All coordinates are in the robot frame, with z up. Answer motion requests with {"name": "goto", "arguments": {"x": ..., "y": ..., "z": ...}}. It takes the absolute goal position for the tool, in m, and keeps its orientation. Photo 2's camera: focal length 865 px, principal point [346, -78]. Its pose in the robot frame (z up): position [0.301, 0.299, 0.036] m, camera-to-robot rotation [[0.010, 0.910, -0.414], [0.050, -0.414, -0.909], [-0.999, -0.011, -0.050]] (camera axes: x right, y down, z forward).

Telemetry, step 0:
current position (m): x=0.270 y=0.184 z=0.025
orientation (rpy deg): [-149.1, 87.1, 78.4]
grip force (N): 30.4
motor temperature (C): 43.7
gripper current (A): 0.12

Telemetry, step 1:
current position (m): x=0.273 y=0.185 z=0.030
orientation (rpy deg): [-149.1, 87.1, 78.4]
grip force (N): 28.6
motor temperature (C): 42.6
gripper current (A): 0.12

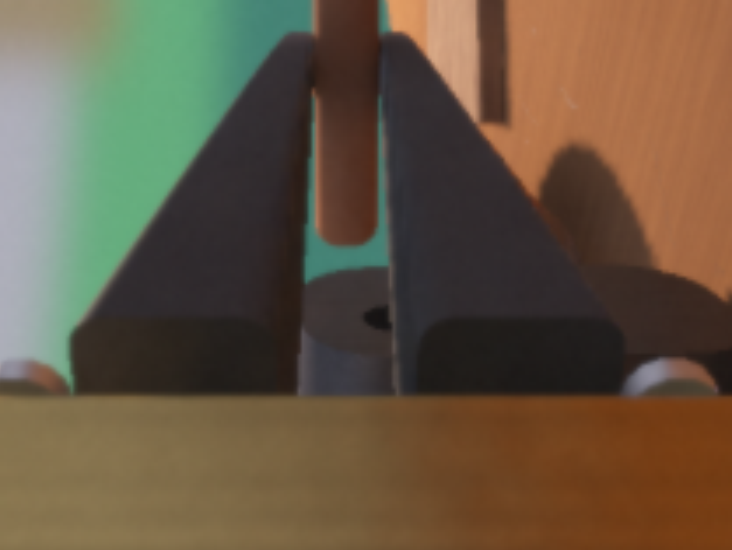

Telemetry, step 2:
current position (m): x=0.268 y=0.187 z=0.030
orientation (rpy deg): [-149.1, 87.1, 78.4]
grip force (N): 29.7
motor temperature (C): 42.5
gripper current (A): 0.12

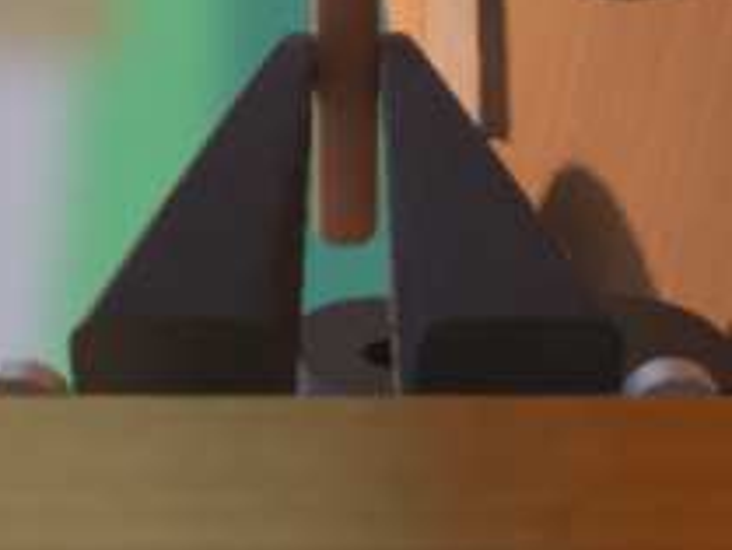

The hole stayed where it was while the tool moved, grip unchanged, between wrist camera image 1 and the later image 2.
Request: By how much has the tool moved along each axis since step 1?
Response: x=-0.005 y=0.002 z=0.000
